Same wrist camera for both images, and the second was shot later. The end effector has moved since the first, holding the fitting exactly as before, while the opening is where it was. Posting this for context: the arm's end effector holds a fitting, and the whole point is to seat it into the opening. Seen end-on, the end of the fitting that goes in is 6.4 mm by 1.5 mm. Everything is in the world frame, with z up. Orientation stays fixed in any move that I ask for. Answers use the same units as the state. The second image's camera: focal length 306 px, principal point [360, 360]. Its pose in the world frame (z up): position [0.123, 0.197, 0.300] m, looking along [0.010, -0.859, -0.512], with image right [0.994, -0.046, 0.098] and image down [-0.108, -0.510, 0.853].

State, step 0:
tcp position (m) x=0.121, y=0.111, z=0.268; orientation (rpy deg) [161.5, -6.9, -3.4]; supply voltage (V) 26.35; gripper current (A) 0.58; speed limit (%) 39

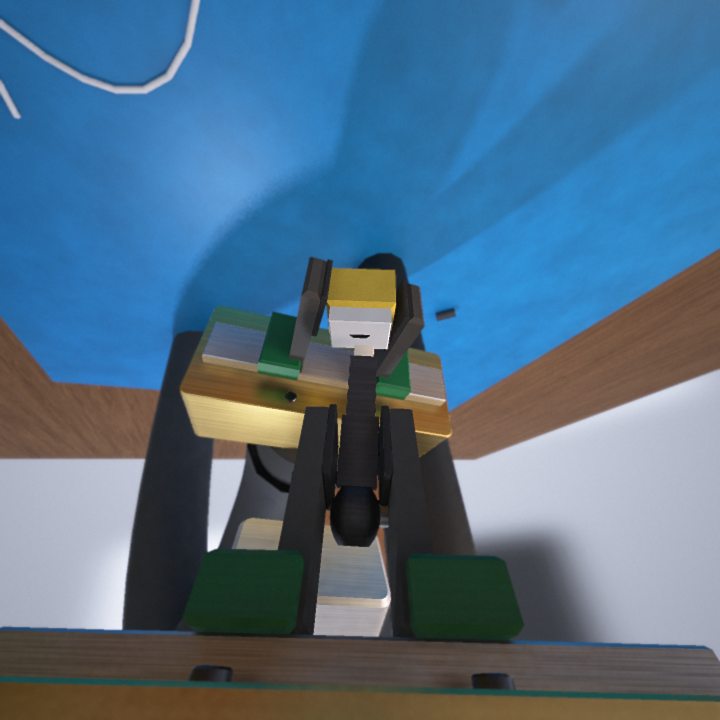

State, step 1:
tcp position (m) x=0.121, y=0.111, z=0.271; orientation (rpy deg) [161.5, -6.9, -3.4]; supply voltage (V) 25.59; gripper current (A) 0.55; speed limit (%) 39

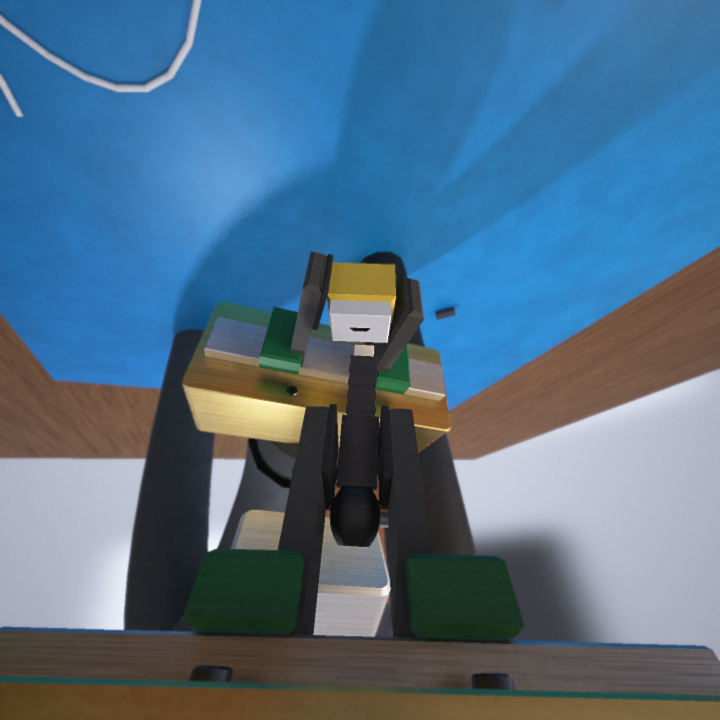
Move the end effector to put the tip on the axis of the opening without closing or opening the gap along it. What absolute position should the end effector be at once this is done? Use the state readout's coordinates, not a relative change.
x=0.119, y=0.113, z=0.271
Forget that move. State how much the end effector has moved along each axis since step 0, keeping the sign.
x=0.000, y=0.000, z=0.003
